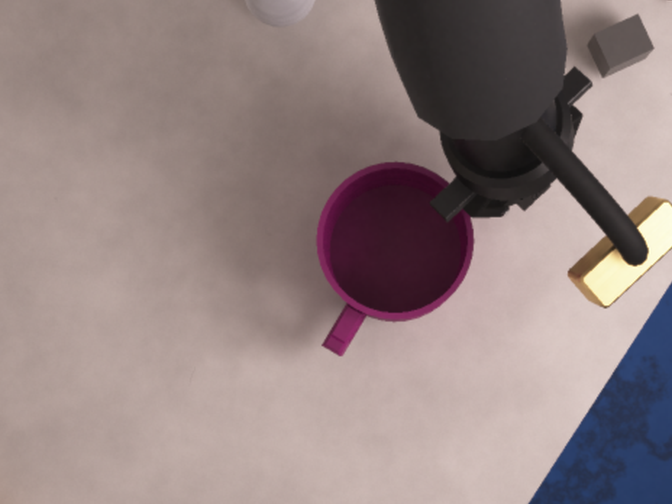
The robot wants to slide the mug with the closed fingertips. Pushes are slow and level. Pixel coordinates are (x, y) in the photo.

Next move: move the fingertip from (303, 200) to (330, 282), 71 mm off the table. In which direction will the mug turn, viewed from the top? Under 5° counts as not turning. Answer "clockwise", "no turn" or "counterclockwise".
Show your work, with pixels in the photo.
In the photo, it goes mostly down.
The center of mass is at (390, 255). Projected to the push's height, it's at (390, 250).
The push's line passes left of the center of mass.
Pushing down, left of the center of mass, turns it counterclockwise.
Answer: counterclockwise
